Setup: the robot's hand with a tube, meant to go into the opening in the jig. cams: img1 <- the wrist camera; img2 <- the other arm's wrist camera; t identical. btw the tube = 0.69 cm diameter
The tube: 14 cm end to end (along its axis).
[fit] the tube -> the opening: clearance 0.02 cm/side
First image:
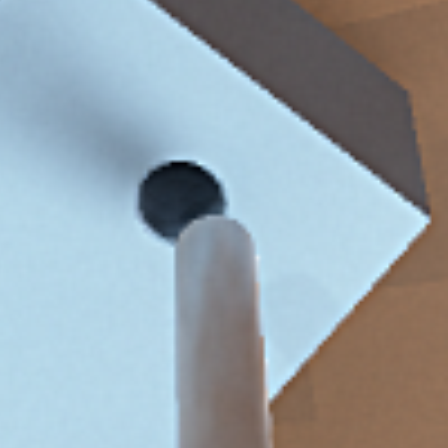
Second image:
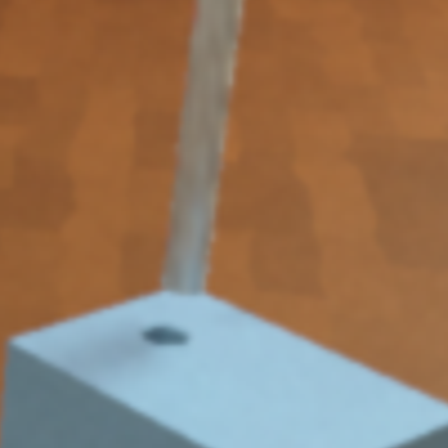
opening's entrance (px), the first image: [180, 202]
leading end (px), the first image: [215, 253]
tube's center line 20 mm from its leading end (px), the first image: [219, 348]
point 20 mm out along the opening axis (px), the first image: [176, 291]
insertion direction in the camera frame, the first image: [-0.03, -0.46, 0.89]
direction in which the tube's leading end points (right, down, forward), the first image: [-0.05, -0.46, 0.88]
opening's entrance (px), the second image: [165, 335]
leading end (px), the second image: [183, 287]
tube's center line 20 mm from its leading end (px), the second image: [197, 169]
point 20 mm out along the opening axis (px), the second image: [179, 220]
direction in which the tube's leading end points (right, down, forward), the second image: [-0.04, 0.92, 0.39]
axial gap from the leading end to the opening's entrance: 7.4 mm
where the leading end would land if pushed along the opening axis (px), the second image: [177, 329]
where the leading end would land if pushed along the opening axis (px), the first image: [215, 221]
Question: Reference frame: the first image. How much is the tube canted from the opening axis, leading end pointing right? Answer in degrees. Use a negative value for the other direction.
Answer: -1
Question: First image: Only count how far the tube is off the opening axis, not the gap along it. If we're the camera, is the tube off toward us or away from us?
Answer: away from us
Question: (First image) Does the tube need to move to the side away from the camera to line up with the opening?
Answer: No
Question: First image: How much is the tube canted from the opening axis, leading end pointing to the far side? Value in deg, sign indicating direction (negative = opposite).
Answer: 0
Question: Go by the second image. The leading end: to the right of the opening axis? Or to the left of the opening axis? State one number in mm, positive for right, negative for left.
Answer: 1.8
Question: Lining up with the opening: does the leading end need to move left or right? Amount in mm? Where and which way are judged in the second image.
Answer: 1.8 mm left
